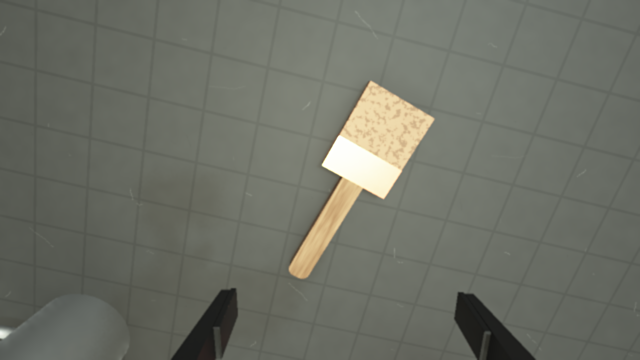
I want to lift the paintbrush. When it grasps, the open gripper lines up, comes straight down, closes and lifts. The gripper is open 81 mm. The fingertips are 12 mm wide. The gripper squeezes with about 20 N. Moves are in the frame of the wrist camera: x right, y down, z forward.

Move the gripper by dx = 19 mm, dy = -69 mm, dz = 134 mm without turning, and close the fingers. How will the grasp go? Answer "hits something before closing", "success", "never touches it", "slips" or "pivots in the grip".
hits something before closing
